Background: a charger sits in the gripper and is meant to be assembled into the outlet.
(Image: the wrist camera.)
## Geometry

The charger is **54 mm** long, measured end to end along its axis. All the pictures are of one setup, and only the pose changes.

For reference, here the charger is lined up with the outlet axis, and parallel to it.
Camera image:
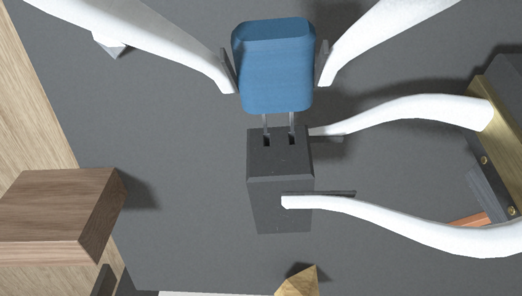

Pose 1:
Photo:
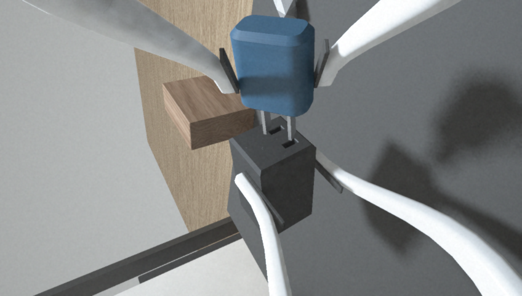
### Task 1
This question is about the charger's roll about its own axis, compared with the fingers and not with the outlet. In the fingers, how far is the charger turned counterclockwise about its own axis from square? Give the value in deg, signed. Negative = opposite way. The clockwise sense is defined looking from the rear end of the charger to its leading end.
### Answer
-25

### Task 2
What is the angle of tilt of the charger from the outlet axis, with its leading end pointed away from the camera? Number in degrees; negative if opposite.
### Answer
1

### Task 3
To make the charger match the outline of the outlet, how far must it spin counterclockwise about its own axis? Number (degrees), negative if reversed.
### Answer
-34
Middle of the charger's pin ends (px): [279, 133]

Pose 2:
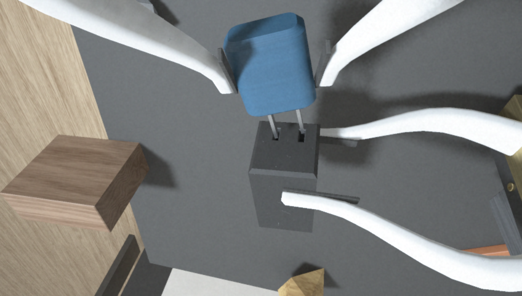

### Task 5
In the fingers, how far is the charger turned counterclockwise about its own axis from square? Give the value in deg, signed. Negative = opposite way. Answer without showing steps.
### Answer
0

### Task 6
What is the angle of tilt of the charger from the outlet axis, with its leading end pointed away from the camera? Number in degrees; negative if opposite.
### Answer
-5

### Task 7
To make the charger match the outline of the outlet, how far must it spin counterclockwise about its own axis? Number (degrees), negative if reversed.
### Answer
-10
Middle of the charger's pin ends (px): [289, 131]

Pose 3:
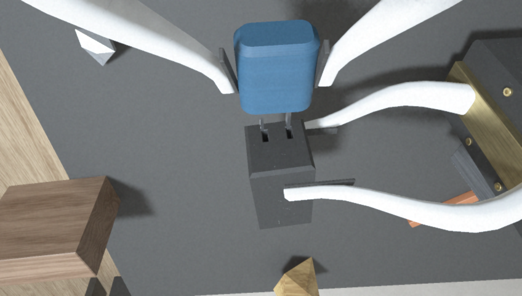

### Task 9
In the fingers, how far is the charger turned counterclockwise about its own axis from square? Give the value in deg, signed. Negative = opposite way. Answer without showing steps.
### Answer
2

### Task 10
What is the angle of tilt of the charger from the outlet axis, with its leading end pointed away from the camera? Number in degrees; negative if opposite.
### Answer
5

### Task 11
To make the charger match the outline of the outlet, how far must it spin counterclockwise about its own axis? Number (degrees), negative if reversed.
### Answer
2
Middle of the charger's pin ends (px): [274, 125]

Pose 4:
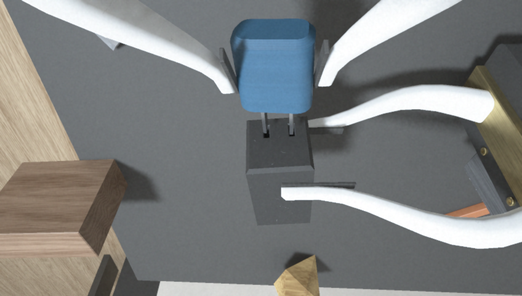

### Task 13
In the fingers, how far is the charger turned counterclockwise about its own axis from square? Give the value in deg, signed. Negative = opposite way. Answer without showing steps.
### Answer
-9

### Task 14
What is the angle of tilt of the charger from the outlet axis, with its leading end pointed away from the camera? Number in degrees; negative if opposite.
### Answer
-2

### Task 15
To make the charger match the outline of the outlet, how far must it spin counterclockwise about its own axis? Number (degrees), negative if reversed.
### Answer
9
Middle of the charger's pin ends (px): [278, 129]
